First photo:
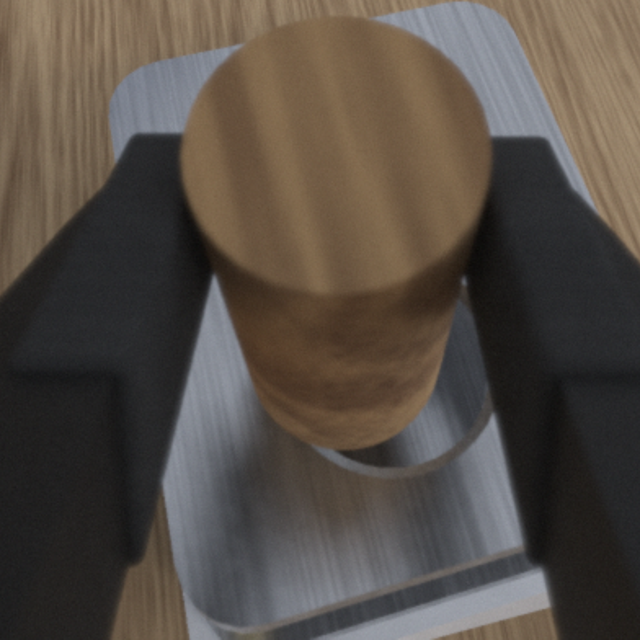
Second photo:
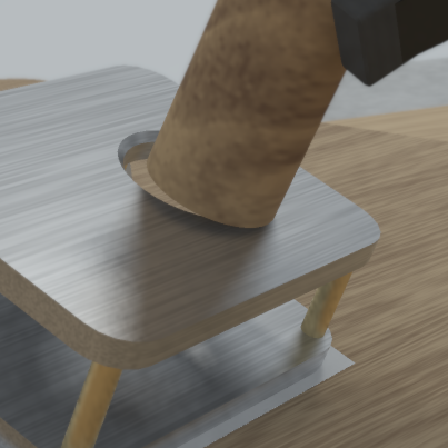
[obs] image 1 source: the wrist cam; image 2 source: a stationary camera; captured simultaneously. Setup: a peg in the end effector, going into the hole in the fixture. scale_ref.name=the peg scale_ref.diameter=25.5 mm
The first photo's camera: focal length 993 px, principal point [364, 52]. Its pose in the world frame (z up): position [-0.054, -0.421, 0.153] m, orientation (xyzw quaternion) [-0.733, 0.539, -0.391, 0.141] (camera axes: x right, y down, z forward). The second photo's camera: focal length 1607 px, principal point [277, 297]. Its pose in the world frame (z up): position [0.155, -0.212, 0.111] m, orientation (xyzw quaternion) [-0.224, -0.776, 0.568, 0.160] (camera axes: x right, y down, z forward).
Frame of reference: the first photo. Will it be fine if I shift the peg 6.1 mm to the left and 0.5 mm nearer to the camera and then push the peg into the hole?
Not yet. That move goes the wrong way. Tilt the peg's back end 4° further from the camera, pivoting on its tip. Shift the peg 6.1 mm to the right and 0.5 mm nearer to the camera. Then push it straight in.
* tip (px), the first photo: [344, 348]
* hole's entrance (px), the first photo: [389, 358]
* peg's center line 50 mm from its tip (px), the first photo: [338, 190]
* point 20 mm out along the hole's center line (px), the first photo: [396, 298]
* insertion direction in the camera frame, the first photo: [-0.02, 0.60, 0.80]
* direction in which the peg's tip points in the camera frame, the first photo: [-0.01, 0.54, 0.84]
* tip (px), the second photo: [211, 187]
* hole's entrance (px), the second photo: [195, 173]
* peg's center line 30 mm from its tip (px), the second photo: [277, 45]
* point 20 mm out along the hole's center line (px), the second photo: [230, 80]
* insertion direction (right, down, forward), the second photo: [-0.34, 0.80, 0.50]
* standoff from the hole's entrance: 1.1 mm
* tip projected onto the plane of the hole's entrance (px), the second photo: [209, 192]
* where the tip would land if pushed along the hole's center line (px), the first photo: [344, 351]
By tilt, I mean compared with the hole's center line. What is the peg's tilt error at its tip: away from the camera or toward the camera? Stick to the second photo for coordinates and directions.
The tip is off by 2° toward the camera.
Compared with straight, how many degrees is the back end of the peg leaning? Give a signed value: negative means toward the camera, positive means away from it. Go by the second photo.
+2°
